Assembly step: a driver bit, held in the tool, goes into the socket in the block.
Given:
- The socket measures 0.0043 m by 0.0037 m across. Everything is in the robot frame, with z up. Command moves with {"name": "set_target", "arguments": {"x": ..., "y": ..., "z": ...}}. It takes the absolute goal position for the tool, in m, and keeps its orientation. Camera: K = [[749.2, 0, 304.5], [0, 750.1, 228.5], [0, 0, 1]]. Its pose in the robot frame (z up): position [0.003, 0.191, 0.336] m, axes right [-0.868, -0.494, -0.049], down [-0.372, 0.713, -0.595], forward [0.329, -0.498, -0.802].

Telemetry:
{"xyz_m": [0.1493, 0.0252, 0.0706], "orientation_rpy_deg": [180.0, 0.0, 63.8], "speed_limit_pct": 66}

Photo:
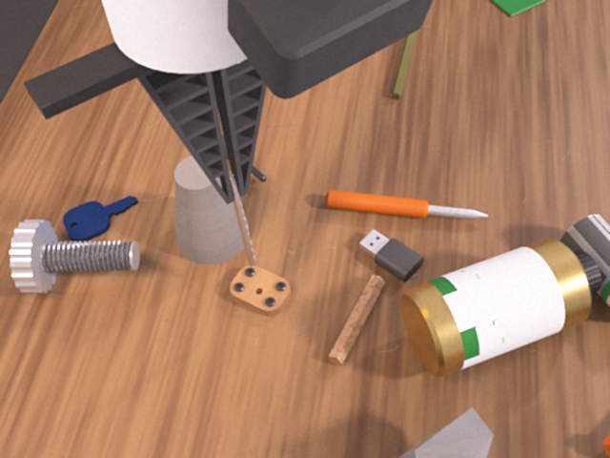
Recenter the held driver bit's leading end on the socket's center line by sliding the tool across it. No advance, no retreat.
{"name": "set_target", "arguments": {"x": 0.1480, "y": 0.0254, "z": 0.0706}}
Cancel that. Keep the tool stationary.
{"name": "set_target", "arguments": {"x": 0.1493, "y": 0.0252, "z": 0.0706}}
